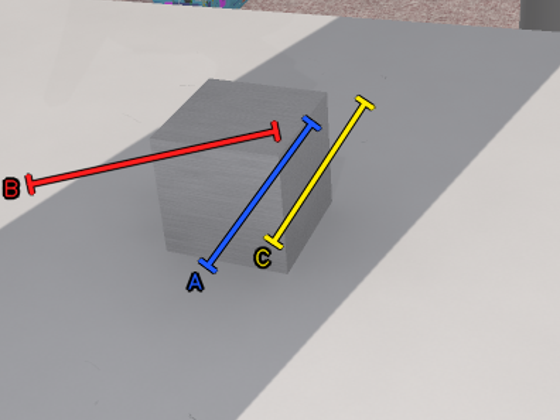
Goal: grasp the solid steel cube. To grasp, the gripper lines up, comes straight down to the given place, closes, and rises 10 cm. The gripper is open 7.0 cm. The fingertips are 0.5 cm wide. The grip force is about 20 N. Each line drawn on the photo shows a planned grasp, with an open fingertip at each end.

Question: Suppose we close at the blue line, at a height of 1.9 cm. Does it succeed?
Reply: Yes.
